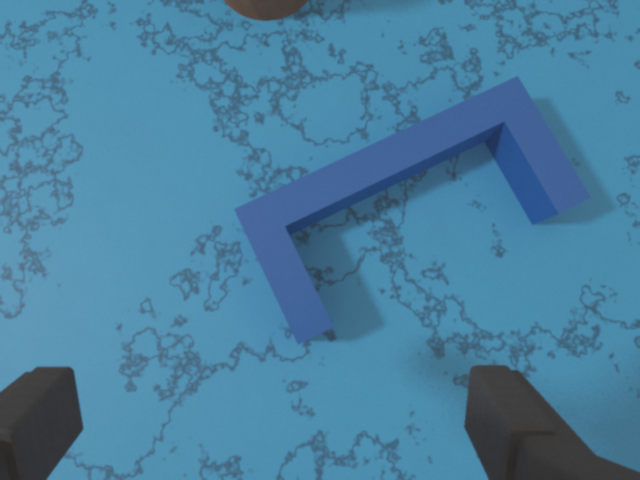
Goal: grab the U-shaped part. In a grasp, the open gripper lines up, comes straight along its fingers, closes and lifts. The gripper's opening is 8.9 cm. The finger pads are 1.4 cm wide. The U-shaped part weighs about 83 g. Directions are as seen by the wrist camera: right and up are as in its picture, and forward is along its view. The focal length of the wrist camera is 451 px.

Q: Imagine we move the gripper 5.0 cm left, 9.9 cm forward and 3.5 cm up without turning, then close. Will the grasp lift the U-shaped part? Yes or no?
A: No
